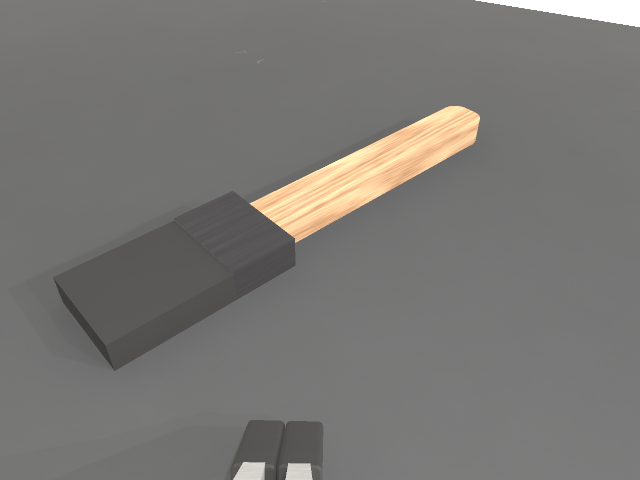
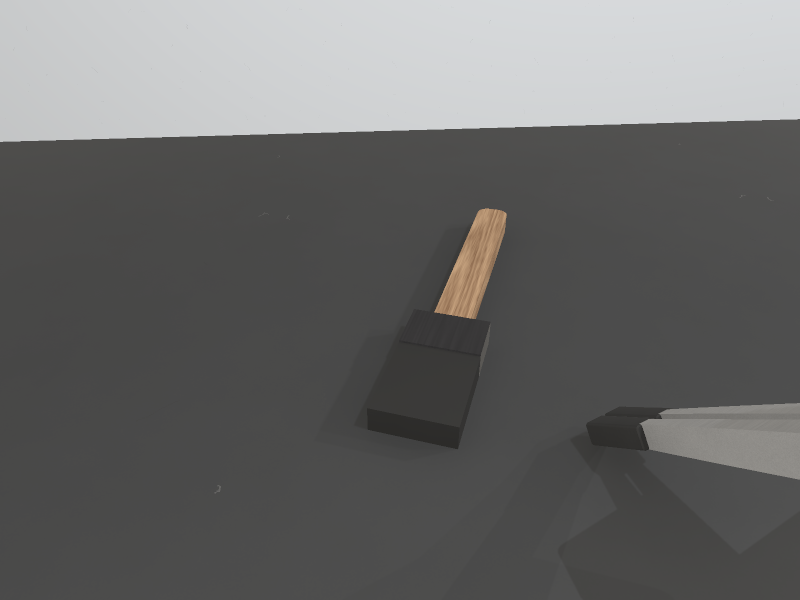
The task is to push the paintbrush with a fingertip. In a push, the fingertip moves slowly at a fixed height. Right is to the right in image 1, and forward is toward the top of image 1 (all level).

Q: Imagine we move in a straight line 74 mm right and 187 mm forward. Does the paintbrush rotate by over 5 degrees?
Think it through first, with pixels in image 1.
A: The push goes from (285, 437) to (448, 101).
In image 1, it goes mostly up.
The center of mass is at (283, 217).
The push's line passes right of the center of mass.
Pushing up, right of the center of mass, turns it counterclockwise.
Answer: Yes.
